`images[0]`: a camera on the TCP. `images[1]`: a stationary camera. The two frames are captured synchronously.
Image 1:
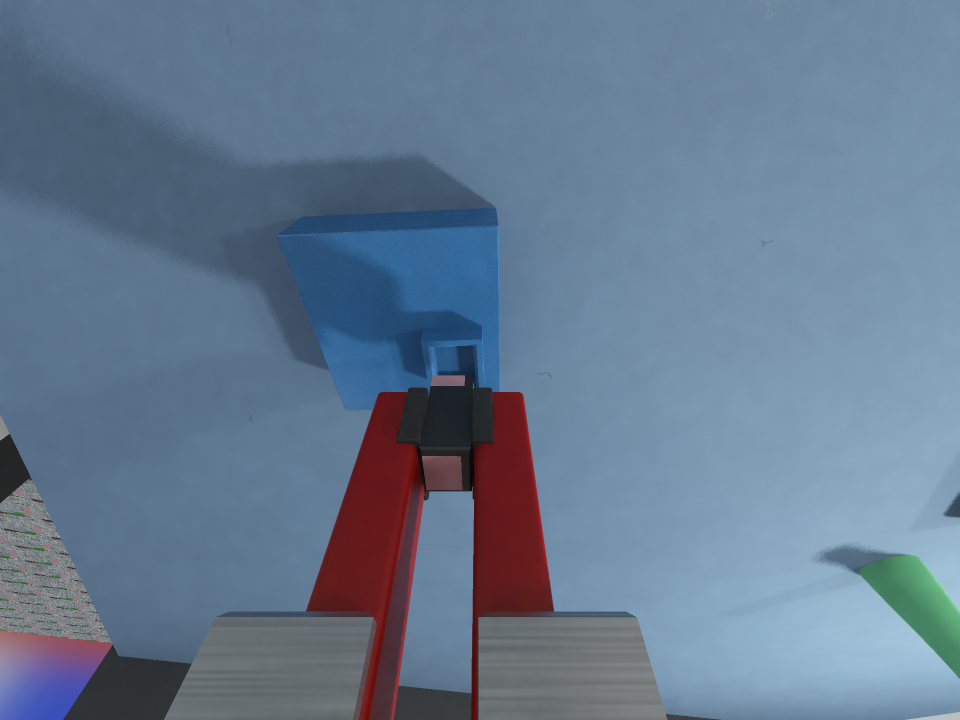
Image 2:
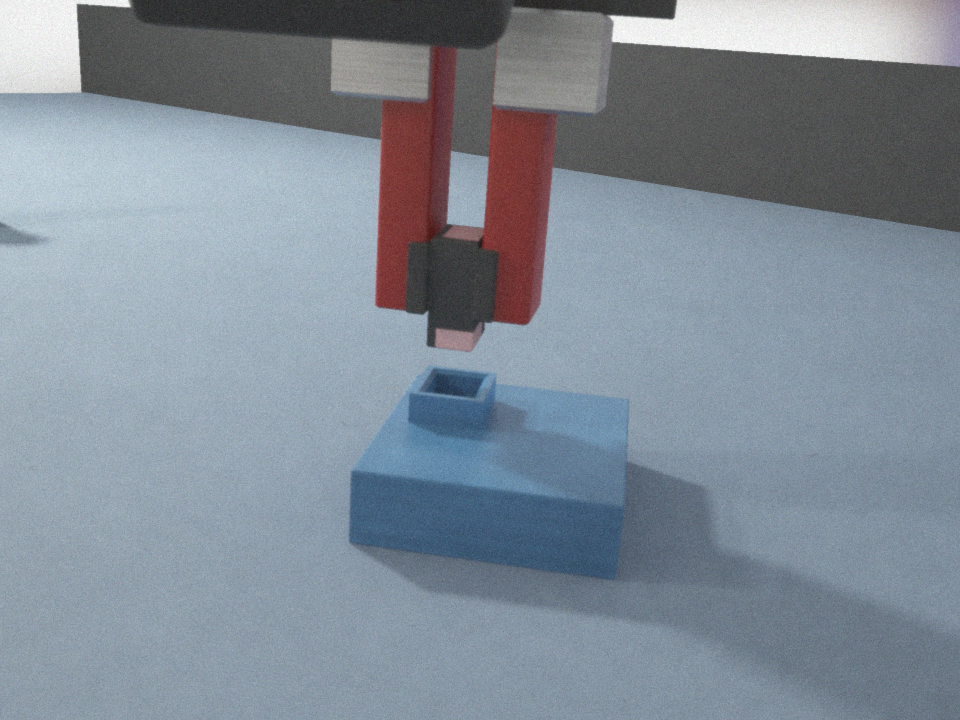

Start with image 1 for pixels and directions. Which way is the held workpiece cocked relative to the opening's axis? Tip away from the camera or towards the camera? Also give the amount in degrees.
4° away
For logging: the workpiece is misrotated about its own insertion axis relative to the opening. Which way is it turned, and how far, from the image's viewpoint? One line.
clockwise 3 degrees
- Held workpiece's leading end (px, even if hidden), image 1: (454, 395)
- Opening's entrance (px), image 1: (454, 369)
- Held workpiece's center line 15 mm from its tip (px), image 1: (450, 431)
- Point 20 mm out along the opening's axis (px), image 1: (450, 414)
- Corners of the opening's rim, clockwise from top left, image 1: (431, 349), (473, 347), (475, 388), (437, 389)
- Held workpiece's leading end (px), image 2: (456, 339)
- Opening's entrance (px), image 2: (454, 382)
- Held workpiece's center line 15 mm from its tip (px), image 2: (459, 283)
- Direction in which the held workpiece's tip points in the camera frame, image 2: [-0.06, 0.93, 0.37]
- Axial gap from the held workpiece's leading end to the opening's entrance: 11 mm
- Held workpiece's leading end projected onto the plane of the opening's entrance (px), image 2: (453, 381)
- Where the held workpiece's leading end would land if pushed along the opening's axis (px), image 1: (456, 371)
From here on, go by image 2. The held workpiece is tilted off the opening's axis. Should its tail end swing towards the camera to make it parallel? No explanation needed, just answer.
No
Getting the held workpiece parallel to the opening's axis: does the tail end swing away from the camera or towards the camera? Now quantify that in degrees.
4° away
